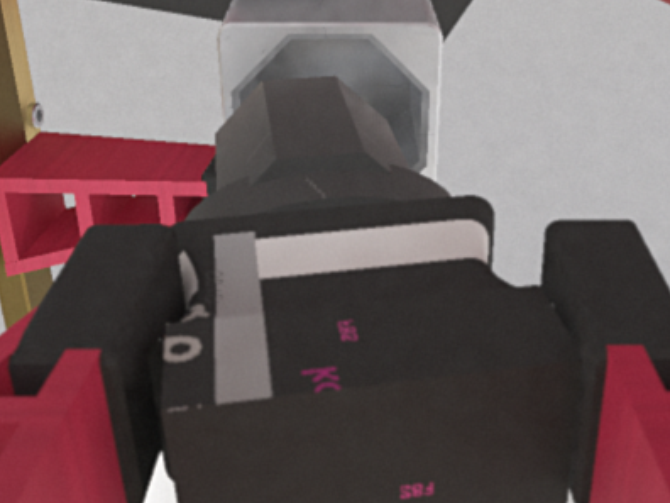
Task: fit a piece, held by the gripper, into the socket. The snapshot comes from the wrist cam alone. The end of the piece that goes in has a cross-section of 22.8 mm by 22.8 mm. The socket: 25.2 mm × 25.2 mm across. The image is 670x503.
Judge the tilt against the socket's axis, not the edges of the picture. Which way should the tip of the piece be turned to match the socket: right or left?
Right

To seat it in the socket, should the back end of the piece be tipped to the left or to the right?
left

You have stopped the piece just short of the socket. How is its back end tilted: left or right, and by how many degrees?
Right, 8°

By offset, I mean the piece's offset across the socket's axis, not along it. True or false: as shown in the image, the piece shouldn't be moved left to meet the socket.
True

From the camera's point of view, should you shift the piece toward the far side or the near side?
The near side

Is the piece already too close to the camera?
No
